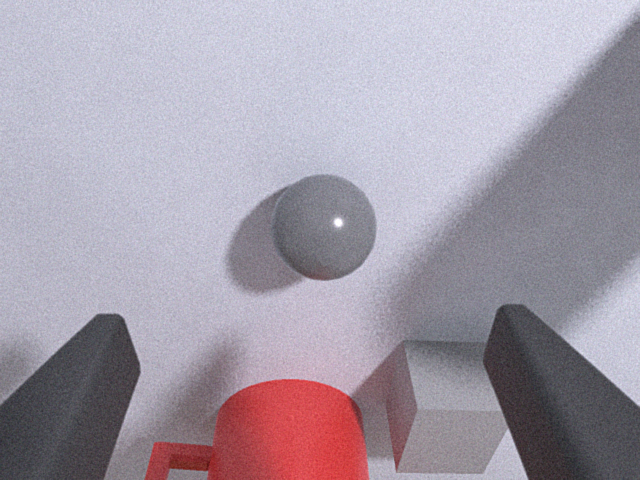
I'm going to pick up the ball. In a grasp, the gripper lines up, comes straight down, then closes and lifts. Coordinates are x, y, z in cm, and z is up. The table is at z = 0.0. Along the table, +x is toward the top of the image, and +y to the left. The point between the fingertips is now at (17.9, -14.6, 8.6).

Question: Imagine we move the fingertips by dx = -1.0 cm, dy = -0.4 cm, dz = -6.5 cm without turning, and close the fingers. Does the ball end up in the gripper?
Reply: Yes

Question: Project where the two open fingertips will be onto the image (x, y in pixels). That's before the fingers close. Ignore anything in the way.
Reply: (210, 204) and (431, 200)

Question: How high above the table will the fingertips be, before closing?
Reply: 2.1 cm

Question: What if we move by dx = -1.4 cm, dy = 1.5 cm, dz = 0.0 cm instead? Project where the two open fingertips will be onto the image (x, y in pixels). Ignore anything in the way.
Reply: (78, 388) and (408, 379)

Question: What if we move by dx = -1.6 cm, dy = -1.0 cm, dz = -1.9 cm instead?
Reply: (211, 327) and (494, 321)

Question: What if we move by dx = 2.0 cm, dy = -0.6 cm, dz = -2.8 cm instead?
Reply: (177, 180) and (499, 174)
